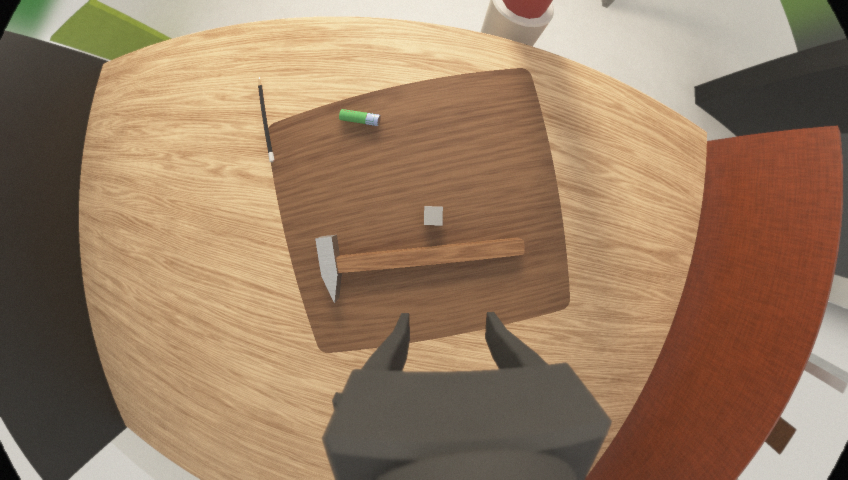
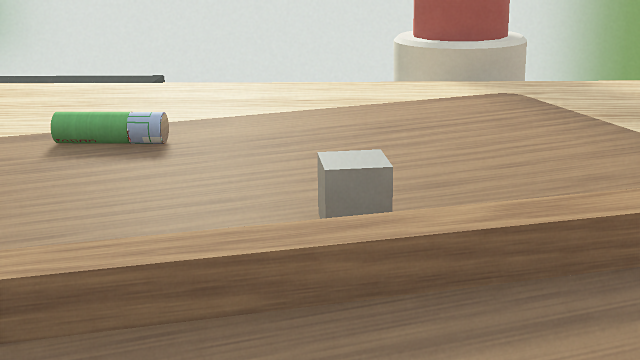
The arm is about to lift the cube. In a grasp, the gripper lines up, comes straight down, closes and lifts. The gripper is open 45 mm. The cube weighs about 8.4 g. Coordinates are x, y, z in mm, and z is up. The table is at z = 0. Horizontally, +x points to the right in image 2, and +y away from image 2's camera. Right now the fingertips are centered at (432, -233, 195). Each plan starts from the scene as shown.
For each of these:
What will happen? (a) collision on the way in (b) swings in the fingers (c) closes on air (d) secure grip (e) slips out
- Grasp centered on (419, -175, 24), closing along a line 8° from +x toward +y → c
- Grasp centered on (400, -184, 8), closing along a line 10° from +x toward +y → a
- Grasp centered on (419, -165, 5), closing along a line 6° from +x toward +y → d
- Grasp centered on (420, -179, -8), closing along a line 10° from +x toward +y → a
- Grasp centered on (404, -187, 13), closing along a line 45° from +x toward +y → a
